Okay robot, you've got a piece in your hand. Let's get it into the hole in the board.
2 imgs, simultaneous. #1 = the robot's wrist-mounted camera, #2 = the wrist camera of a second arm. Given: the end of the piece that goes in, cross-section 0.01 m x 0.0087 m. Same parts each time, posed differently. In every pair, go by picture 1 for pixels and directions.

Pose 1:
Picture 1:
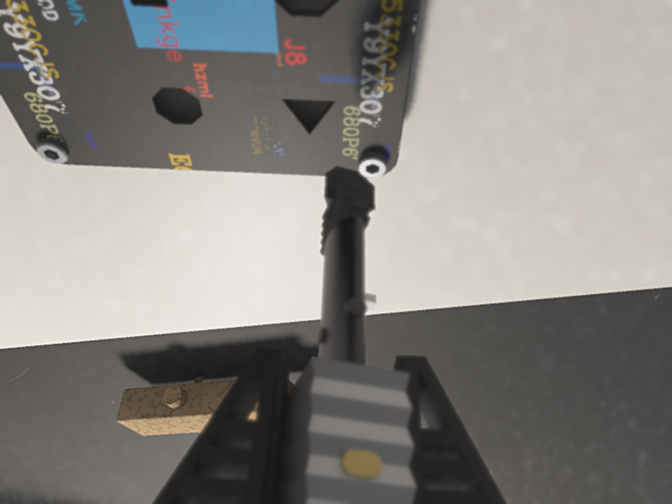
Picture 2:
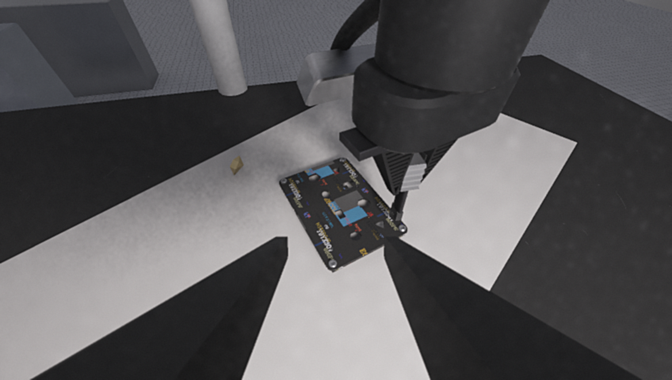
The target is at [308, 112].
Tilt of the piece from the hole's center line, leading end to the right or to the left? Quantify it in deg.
Left, 1.1°

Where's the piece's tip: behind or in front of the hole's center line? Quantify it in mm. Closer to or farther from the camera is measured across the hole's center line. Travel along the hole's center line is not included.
Behind, 6.6 mm

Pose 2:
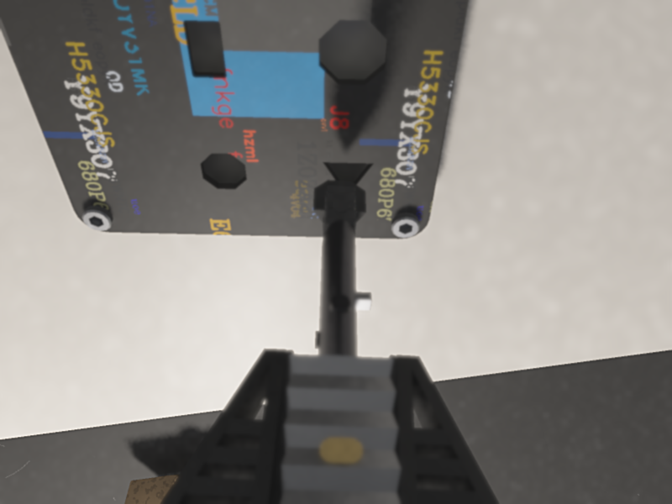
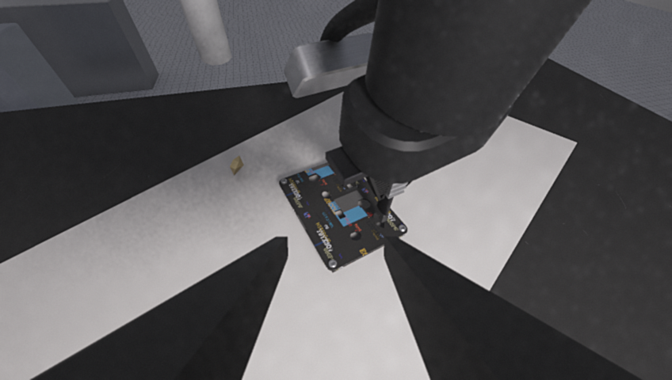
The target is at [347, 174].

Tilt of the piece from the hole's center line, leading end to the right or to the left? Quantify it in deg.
Left, 0.3°

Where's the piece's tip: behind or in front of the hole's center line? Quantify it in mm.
In front, 1.1 mm
